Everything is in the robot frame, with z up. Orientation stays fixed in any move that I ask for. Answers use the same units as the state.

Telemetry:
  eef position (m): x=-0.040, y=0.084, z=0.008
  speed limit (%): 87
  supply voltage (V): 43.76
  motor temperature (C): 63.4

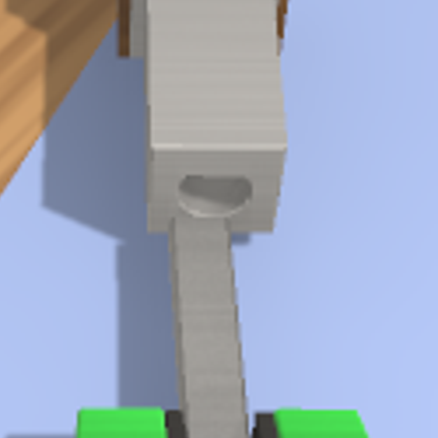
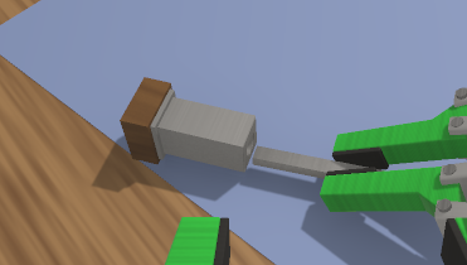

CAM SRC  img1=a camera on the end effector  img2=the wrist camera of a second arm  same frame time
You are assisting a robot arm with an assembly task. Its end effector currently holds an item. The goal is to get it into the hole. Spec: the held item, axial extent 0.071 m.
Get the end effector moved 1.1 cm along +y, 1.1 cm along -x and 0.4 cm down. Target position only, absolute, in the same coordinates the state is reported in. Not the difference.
x=-0.051, y=0.095, z=0.004
